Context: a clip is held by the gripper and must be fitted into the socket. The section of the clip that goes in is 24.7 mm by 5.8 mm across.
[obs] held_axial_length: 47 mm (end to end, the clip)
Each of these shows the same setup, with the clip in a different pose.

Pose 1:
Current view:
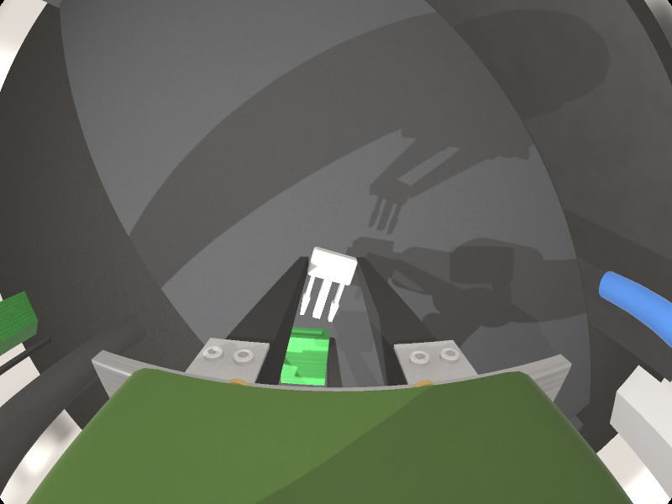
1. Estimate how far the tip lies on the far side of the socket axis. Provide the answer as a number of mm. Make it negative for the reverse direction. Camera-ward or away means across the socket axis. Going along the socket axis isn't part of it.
2
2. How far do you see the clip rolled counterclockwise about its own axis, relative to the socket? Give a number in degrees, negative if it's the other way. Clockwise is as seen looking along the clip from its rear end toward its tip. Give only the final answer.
0.3
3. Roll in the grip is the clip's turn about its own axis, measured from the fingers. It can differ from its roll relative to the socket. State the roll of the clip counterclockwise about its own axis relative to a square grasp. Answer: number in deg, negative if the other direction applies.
3.4
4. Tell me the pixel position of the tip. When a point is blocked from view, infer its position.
[316, 316]
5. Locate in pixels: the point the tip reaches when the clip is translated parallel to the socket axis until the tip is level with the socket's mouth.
[315, 331]
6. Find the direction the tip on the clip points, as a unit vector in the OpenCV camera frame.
[-0.30, 0.92, 0.24]

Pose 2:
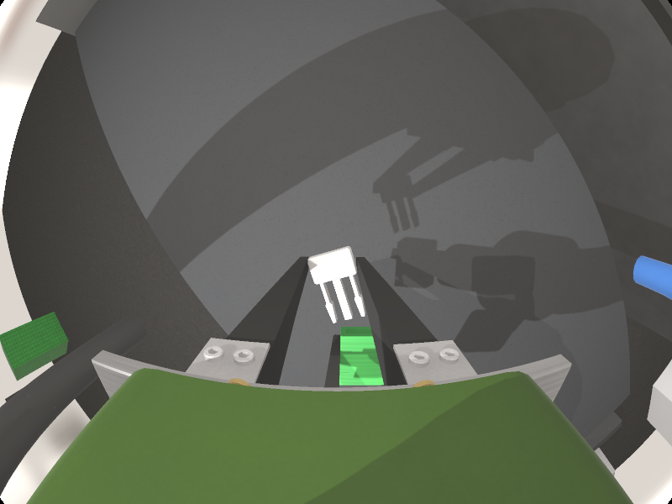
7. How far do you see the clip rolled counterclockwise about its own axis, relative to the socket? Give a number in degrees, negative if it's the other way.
-6.8
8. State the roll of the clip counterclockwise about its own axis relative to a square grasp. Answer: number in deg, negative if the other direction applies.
-9.0
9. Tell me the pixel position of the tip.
[349, 317]
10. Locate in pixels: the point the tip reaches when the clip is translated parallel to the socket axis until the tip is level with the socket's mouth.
[348, 330]
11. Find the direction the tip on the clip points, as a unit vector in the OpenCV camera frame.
[0.30, 0.94, 0.15]

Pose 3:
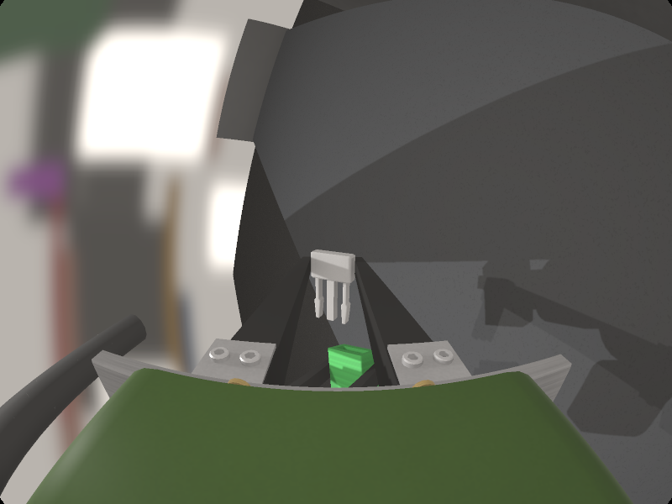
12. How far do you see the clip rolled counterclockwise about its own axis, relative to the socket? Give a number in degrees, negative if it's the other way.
26.6
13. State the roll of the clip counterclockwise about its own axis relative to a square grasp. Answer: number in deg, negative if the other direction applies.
-26.3
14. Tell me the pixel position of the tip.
[332, 318]
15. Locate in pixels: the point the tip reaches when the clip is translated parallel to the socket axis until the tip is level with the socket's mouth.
[333, 345]
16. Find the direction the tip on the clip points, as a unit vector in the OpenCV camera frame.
[-0.01, 0.97, 0.24]

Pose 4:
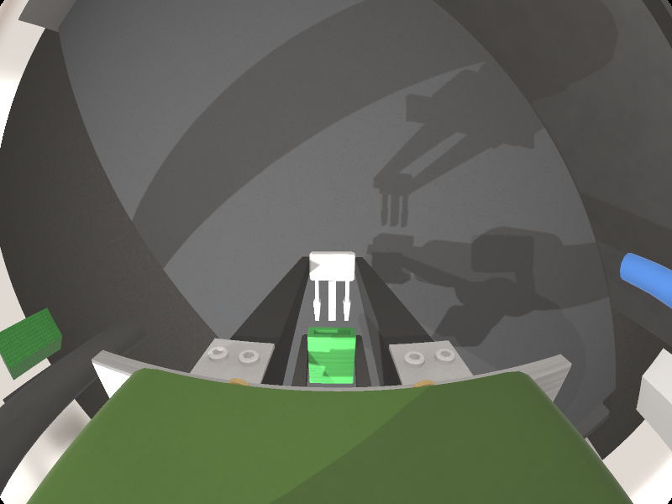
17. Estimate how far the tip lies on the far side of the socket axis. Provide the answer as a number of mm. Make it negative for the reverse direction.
0
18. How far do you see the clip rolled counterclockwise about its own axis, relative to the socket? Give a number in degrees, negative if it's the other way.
0.0
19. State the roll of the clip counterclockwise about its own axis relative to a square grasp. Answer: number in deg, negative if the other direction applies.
0.0
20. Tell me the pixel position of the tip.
[331, 318]
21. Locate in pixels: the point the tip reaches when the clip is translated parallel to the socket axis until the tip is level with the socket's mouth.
[331, 332]
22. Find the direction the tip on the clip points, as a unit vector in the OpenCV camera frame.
[-0.01, 0.97, 0.23]

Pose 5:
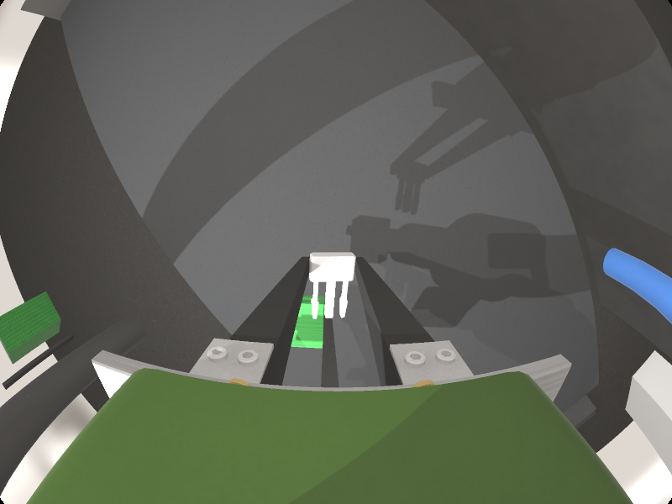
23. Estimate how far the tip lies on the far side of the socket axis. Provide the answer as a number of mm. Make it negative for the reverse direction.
-27
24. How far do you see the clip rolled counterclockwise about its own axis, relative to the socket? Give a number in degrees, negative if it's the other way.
12.0
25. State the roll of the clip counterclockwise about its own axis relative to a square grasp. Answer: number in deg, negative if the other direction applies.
11.8
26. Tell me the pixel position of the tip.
[328, 316]
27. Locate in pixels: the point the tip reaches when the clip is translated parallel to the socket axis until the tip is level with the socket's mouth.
[328, 316]
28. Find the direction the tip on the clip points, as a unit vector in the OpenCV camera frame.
[-0.08, 0.93, 0.35]
